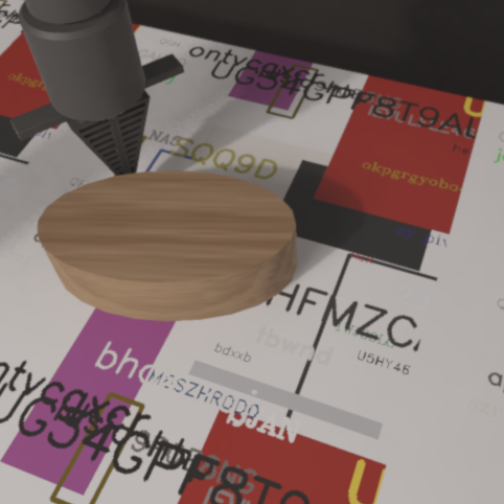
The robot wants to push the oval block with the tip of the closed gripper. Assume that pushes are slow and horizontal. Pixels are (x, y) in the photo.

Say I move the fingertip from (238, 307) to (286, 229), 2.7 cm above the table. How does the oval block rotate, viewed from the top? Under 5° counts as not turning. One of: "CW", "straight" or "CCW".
CCW
